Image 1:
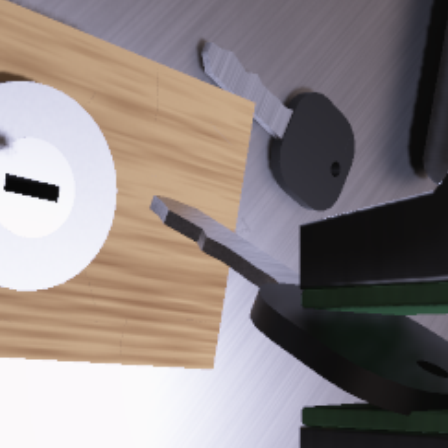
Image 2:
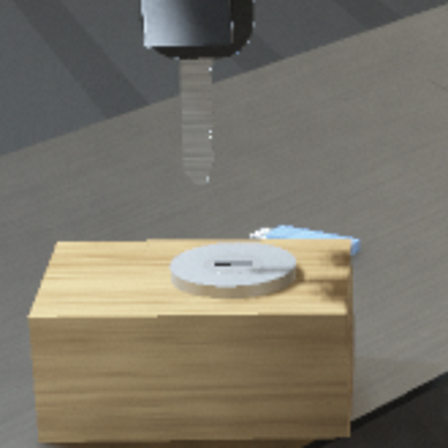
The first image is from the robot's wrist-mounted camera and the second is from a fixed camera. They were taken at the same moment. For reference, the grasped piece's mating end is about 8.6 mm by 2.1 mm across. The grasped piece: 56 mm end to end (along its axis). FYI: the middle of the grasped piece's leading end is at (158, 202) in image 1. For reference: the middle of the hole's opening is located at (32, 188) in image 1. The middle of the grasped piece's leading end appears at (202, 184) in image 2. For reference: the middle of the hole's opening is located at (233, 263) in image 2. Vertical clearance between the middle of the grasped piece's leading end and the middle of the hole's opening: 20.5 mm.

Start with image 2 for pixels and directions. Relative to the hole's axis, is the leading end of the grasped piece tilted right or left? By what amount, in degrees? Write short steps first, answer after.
Leading end at (202, 184)
30 mm back along its center line: (198, 58)
If it were straight, that would be at (195, 63)
The difference has a component of 2.8 px right
At about 4.27 px/mm, that's 2.8 / 4.27 = 0.7 mm
Its rear end leans asin(0.7 / 30) = 1° that way, so its leading end points left
Answer: left, 1°
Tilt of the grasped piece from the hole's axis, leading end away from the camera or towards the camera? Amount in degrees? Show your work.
If it were straight, the grasped piece would be seen about 71° from end-on
It's seen about 90° from end-on
Its rear end leans 90 - 71 = 19° away from the camera, so its leading end points towards the camera
Answer: towards, 19°
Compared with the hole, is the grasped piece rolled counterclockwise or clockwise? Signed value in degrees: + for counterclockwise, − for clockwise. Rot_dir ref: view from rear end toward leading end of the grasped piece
+3
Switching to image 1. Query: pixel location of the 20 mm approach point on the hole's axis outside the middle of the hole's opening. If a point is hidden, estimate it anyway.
(119, 197)
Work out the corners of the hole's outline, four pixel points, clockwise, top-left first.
(5, 172), (60, 186), (57, 202), (3, 190)
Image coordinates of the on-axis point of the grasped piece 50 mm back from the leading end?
(420, 376)
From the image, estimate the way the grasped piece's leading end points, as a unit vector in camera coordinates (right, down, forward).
[-0.71, -0.48, 0.52]
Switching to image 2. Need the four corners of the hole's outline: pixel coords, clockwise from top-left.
(214, 262), (252, 261), (251, 265), (214, 265)
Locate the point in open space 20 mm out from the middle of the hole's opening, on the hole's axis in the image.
(229, 185)
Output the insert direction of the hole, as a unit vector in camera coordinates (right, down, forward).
[-0.01, 0.92, 0.39]
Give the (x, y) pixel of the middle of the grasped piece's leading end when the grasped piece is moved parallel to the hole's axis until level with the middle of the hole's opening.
(206, 264)
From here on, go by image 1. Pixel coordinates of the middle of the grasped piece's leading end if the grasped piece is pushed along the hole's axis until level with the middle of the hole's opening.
(70, 193)
